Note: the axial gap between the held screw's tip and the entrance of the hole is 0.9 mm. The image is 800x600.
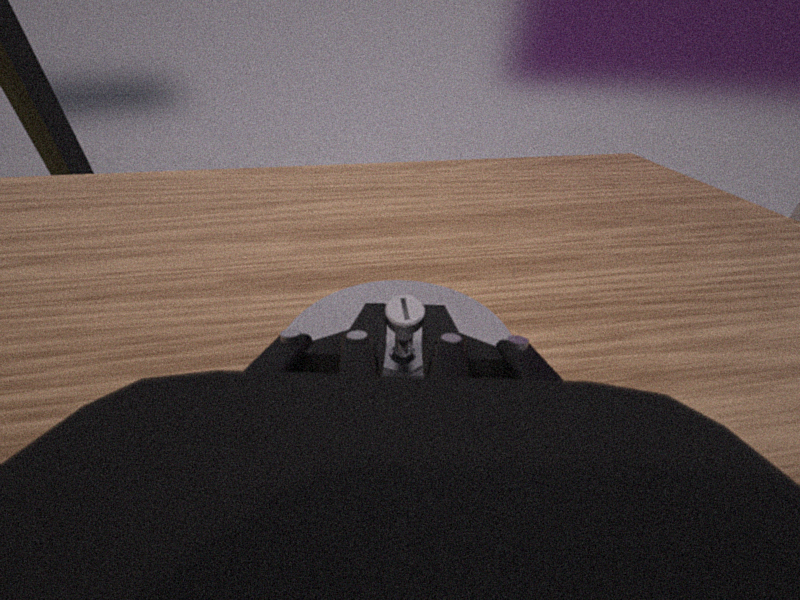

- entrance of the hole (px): [402, 353]
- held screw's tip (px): [403, 349]
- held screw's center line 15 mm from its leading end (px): [404, 325]
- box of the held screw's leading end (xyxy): [395, 342, 412, 357]
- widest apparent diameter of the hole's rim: 22 px
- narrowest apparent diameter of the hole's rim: 16 px
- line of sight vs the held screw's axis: 29°
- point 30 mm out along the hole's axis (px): [403, 280]
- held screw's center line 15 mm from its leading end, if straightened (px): [404, 315]
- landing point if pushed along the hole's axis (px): [403, 351]
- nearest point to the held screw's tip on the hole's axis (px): [402, 351]

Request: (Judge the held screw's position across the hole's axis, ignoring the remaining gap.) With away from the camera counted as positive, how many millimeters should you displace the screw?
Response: -1.1 mm

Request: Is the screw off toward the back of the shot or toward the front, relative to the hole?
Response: Toward the back

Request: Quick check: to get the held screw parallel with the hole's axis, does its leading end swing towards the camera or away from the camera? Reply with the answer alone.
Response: towards

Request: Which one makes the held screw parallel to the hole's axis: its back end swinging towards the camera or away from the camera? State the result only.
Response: away
